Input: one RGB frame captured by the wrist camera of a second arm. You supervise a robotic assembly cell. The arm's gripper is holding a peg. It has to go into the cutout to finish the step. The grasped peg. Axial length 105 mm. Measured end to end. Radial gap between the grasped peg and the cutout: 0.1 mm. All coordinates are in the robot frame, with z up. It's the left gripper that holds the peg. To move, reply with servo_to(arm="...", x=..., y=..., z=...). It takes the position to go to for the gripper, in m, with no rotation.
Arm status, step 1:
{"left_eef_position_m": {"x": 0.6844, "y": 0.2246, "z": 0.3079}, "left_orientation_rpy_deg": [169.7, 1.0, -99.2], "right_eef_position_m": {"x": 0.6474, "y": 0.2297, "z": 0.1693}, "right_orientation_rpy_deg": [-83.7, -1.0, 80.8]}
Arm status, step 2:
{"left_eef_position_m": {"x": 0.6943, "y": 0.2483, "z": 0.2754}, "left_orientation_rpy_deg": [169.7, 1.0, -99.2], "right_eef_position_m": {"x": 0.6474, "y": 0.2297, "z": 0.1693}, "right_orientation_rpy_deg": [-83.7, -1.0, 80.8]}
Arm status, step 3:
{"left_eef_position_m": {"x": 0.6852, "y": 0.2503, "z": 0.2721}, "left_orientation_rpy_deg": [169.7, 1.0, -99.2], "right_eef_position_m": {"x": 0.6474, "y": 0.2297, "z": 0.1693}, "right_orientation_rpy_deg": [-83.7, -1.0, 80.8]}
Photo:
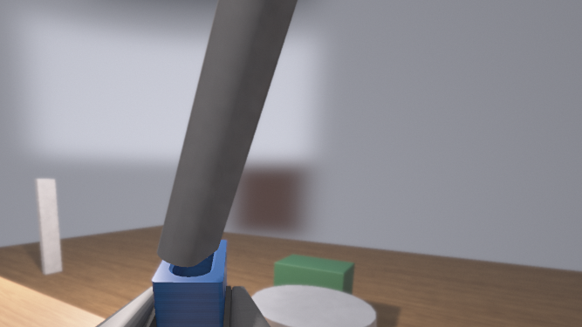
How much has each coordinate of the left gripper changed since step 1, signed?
{"x": 0.0008, "y": 0.0257, "z": -0.0358}
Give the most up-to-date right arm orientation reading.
[-83.7, -1.0, 80.8]
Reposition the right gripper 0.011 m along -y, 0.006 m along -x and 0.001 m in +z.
servo_to(arm="right", x=0.6414, y=0.2187, z=0.1703)
